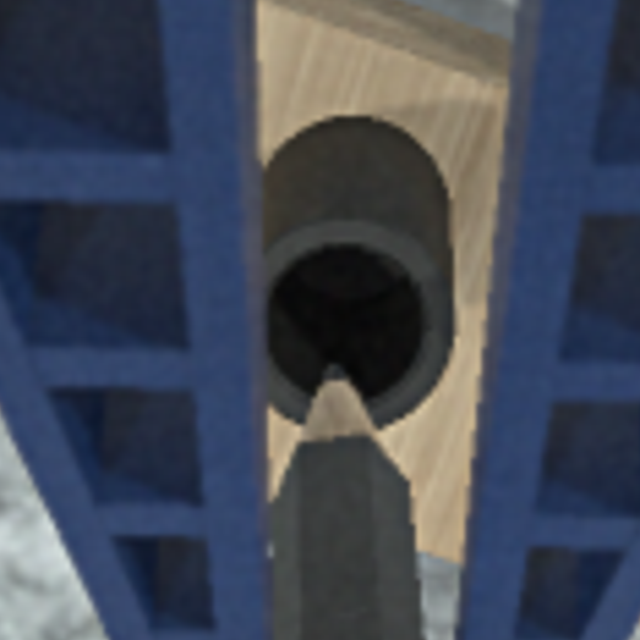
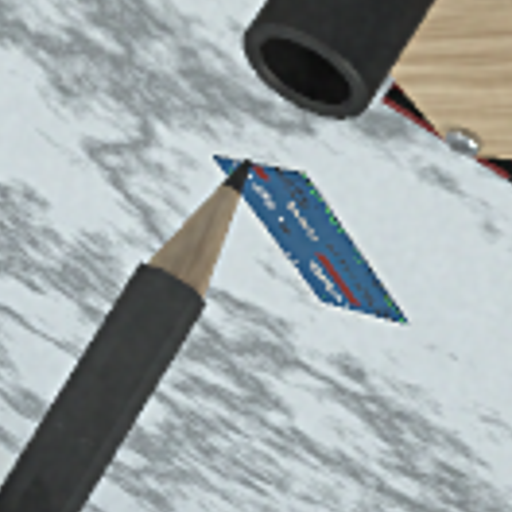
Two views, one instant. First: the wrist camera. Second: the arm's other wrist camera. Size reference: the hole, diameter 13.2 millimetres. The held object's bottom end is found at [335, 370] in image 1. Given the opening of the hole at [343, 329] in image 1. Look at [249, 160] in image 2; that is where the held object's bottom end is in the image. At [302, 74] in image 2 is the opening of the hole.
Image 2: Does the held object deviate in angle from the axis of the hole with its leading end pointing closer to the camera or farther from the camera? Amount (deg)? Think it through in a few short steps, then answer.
If it were straight, the held object would be seen about 67° from end-on
It's seen about 73° from end-on
Its back end leans 73 - 67 = 6° farther from the camera, so its leading end points closer to the camera
Answer: 6° closer
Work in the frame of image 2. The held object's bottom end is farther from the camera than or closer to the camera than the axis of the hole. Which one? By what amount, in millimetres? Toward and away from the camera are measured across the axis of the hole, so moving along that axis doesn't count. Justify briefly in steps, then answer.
Image 2: leading end at [249, 160], hole at [302, 74]
Image 1: leading end at [335, 370], hole at [343, 329]
Let g be the gap along the axis, d the offset away from image 2's camera, and s the offset to the right in image 2
s ≈ 0.2 mm
In image 2 it looks 12.4 mm out along the axis: 0.89 g + 0.45 d = 12.4
In image 1 it looks 3.0 mm out along the axis: 0.34 g + 0.9 d - 0.28 s = 3.0
Solving: g = 15.1 mm, d = -2.3 mm
Answer: 2.3 mm closer
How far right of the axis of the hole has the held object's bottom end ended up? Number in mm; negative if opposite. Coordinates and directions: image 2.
0.2
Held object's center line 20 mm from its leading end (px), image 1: [341, 503]
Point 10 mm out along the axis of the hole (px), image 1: [340, 374]
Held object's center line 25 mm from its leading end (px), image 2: [145, 329]
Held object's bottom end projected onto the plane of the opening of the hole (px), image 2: [308, 69]
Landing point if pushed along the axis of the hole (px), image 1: [340, 302]
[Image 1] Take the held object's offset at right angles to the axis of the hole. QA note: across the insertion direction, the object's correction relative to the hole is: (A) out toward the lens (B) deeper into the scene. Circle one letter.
B
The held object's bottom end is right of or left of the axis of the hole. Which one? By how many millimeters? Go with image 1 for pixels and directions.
0.4 mm left
